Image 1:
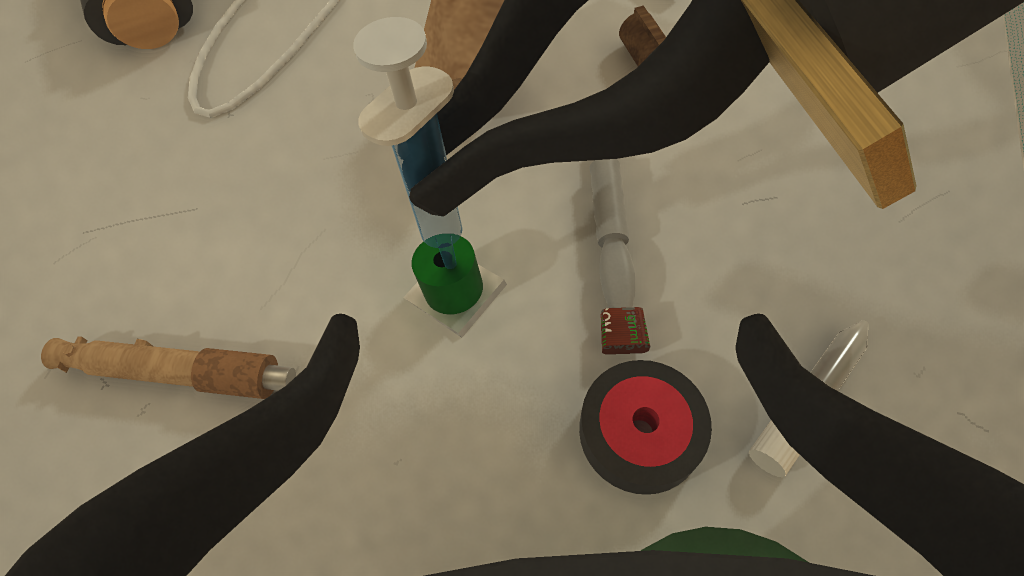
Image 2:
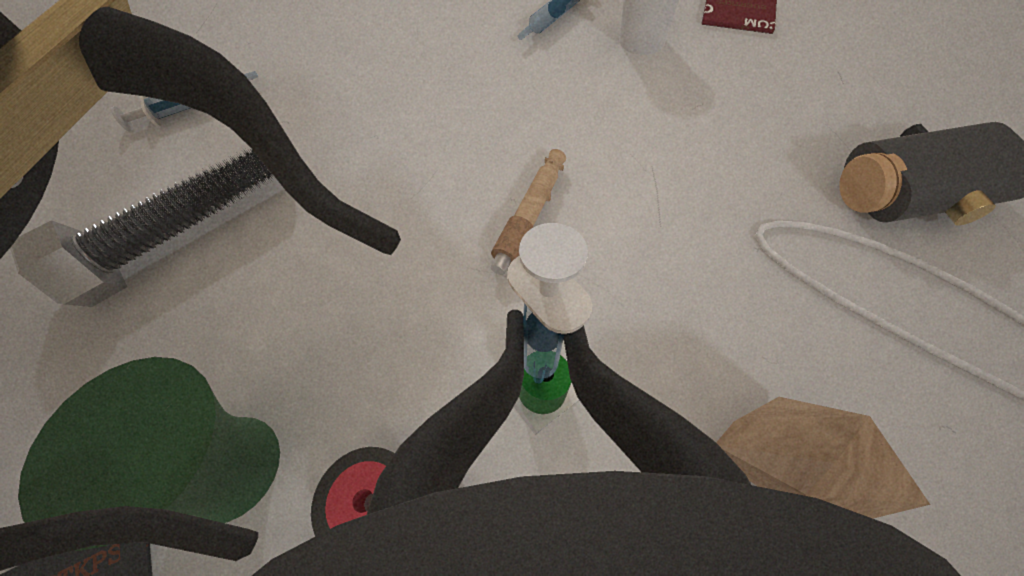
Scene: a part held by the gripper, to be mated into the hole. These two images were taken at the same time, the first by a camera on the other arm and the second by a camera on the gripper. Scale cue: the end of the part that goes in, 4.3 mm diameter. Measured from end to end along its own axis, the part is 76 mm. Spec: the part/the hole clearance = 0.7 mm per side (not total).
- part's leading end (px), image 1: (450, 264)
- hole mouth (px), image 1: (442, 259)
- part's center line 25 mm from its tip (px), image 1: (435, 210)
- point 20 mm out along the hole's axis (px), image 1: (427, 216)
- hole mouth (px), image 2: (545, 374)
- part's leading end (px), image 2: (538, 378)
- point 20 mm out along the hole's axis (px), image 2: (551, 350)
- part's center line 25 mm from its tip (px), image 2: (541, 350)
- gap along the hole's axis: 0.2 mm
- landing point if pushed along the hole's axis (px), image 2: (538, 378)
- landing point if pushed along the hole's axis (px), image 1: (450, 264)
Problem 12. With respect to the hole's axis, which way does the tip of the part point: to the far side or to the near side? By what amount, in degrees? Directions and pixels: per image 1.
far side, 2°
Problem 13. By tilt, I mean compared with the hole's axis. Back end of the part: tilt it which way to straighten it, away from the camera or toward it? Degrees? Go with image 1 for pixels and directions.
Away from the camera, 2°
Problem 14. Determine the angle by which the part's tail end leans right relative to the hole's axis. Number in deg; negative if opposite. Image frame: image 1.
2
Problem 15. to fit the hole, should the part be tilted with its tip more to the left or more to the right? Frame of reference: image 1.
right
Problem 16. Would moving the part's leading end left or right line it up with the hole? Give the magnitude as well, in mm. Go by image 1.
left, 1.6 mm
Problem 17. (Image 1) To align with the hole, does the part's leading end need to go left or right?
left
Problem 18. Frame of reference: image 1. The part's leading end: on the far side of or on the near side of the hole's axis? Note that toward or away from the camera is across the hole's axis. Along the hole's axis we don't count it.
near side
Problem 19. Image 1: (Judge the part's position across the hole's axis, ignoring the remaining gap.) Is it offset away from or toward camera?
Toward
